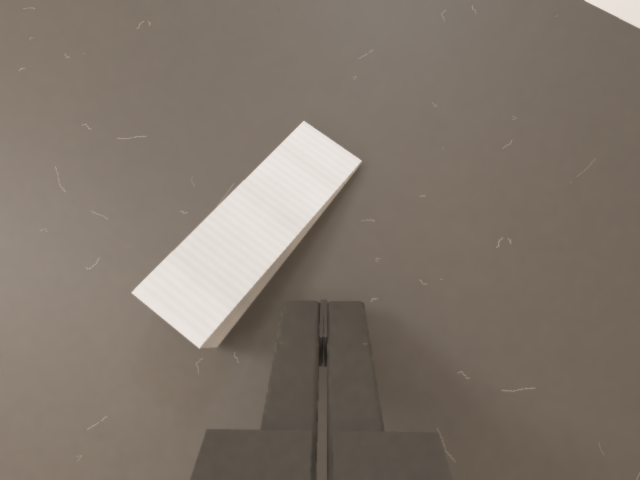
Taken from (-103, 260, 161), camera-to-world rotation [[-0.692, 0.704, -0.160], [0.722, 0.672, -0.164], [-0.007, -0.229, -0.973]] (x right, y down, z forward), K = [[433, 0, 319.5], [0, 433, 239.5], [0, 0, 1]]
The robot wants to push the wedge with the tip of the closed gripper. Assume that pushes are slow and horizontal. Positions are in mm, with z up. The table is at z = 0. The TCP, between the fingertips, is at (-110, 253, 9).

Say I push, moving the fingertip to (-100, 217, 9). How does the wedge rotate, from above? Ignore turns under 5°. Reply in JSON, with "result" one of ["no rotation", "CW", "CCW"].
{"result": "CW"}

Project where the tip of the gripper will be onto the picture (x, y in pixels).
(230, 264)

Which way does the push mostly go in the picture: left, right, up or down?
left

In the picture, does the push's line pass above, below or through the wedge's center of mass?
Below it

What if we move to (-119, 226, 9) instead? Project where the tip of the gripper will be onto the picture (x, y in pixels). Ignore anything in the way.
(285, 242)
